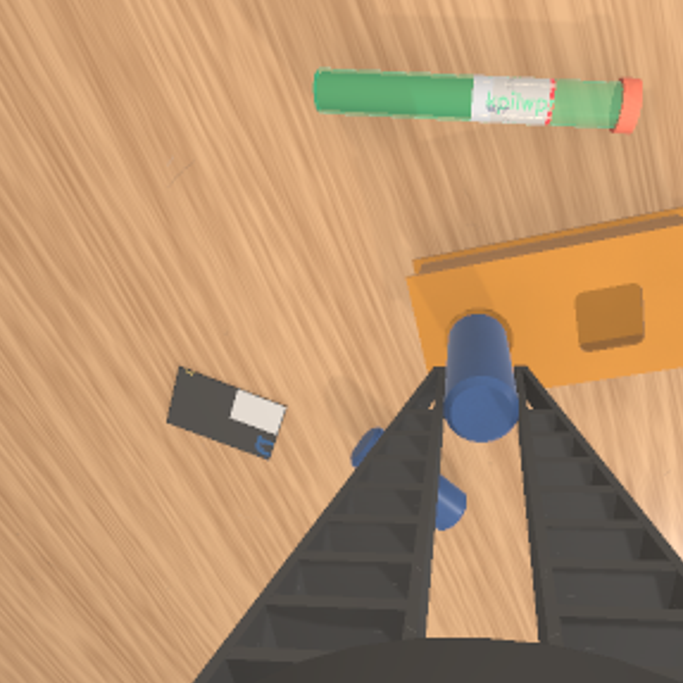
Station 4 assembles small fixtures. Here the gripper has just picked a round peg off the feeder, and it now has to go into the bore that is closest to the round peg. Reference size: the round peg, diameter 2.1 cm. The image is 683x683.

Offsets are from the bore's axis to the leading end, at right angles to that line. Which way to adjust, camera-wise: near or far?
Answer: Far.
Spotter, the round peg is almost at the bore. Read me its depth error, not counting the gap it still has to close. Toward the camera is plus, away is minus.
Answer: +2.1 mm
